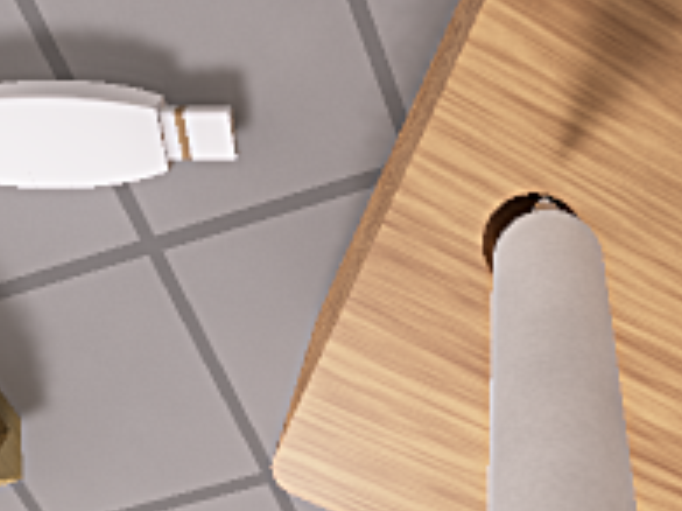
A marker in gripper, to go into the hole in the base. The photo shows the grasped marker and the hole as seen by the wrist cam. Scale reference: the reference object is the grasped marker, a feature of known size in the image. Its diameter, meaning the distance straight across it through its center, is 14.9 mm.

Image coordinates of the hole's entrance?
[534, 245]
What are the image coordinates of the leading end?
[544, 203]
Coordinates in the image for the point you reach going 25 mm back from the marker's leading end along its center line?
[549, 277]
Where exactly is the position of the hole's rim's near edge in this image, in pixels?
[534, 193]
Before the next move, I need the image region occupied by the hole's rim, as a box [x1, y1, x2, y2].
[482, 193, 586, 294]
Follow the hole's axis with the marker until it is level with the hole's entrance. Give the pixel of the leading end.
[544, 189]
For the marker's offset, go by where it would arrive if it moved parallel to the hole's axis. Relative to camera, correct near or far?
Far
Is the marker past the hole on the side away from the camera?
No
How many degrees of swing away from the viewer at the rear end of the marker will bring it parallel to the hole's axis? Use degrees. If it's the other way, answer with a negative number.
-1
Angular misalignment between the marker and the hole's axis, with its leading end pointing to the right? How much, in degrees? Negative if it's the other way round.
-1
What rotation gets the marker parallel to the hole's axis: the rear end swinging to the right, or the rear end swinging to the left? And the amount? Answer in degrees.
1° left
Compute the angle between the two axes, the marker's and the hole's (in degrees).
2
